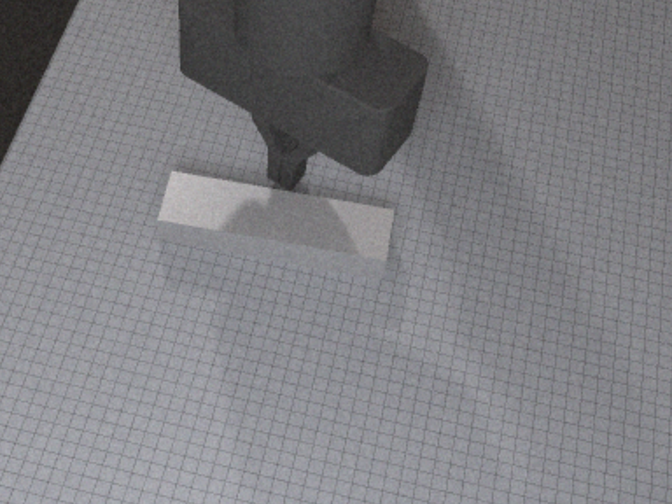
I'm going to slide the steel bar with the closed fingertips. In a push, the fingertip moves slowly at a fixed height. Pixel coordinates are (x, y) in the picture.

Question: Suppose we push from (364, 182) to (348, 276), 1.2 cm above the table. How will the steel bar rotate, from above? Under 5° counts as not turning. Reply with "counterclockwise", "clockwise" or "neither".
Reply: clockwise

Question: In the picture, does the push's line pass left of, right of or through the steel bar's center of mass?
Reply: Right of it

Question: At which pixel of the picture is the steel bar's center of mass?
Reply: (275, 224)

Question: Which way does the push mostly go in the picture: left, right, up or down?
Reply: down
